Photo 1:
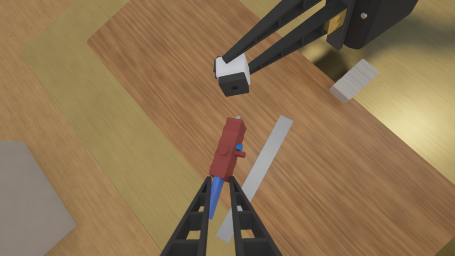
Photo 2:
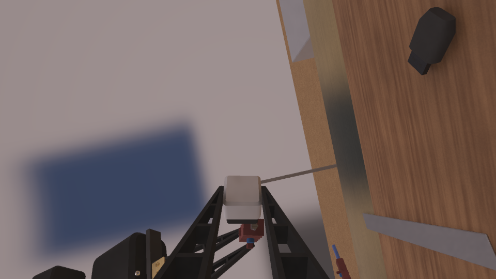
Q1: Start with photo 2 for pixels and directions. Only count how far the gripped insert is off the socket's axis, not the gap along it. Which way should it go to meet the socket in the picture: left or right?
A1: Left
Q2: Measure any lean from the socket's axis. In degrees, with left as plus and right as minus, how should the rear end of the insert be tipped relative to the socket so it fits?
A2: -6°
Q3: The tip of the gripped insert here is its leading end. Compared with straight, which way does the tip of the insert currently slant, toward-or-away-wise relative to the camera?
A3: Toward the camera
